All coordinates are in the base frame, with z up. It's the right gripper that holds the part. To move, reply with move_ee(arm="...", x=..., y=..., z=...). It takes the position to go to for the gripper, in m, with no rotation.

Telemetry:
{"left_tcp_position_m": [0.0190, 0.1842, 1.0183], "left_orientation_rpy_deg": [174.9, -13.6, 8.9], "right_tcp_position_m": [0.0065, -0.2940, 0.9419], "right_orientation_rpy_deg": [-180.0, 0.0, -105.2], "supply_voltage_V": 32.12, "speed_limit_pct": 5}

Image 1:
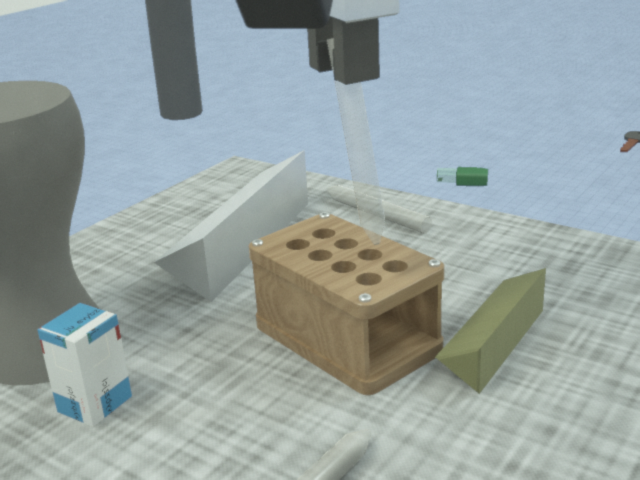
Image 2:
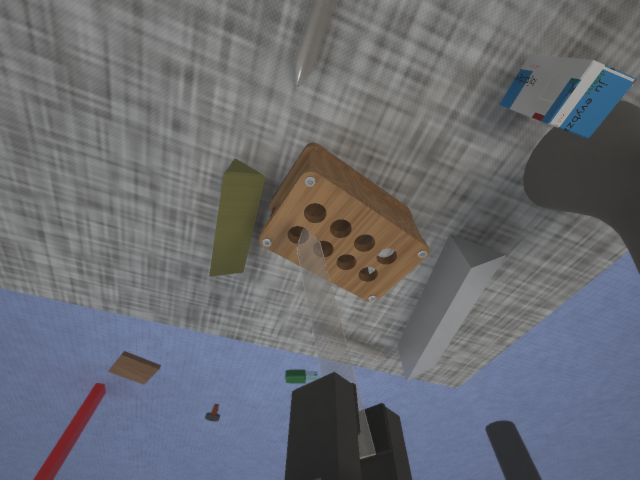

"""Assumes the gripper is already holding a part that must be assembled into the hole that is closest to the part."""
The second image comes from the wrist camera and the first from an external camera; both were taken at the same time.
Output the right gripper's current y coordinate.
-0.2940

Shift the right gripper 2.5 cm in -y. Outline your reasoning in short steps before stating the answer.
Now at [0.0065, -0.2940, 0.9419]
Move by [0.0000, -0.0250, 0.0000]
x: 0.0065 + 0.0000 = 0.0065
y: -0.2940 - 0.0250 = -0.3190
z: 0.9419 + 0.0000 = 0.9419
Final answer: move_ee(arm="right", x=0.0065, y=-0.3190, z=0.9419)
